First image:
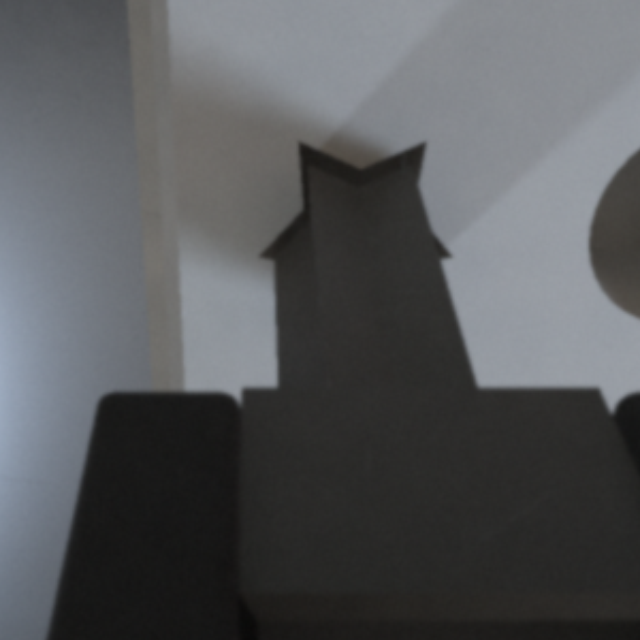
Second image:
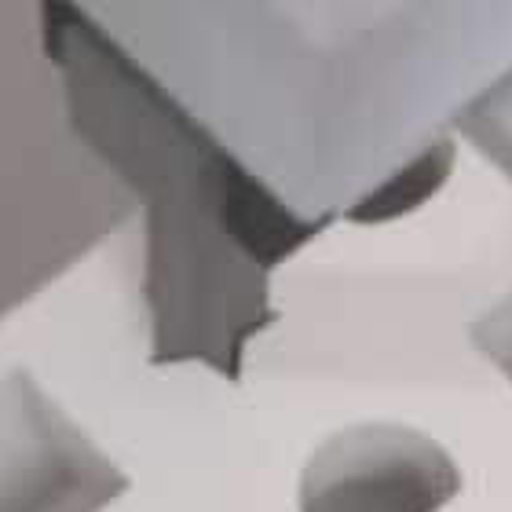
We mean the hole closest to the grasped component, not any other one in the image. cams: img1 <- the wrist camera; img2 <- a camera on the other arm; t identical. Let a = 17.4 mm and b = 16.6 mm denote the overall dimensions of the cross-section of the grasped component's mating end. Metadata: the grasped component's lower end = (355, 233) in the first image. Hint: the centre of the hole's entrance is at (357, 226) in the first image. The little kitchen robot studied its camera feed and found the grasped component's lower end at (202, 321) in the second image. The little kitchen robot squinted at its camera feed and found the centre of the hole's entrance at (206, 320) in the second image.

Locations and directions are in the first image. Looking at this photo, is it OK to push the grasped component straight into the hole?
Yes. It's lined up and straight, so slide it straight in.
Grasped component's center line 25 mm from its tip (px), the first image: (375, 350)
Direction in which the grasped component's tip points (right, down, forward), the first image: [0.00, -0.64, 0.77]
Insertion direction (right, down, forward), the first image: [0.00, -0.62, 0.78]
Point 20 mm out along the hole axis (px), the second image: (210, 250)
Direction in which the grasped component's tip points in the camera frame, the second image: [0.03, 0.37, 0.93]
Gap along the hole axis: 0.4 mm
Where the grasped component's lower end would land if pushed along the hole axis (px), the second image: (202, 322)
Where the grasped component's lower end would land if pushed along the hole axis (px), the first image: (355, 231)
